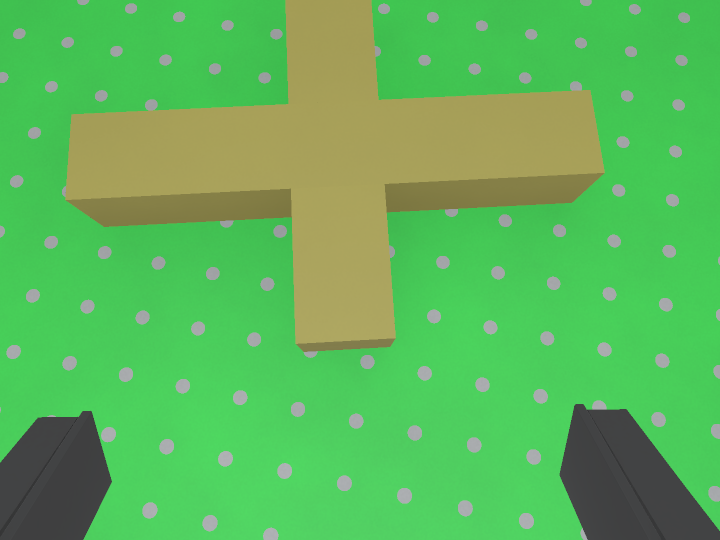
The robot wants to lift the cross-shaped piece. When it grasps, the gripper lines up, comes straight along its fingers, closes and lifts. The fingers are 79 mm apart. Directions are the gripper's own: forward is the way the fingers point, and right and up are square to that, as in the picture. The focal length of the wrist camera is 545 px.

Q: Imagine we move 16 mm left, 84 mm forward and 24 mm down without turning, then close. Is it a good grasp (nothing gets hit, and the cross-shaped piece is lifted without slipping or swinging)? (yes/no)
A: yes

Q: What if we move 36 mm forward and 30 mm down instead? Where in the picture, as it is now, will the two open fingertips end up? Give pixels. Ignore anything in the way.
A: (186, 431) and (496, 427)
